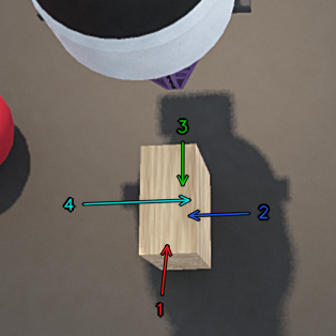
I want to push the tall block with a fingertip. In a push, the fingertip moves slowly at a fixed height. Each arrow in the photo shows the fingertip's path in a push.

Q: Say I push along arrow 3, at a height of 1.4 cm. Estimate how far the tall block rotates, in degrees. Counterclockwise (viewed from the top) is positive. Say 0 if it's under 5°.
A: 0
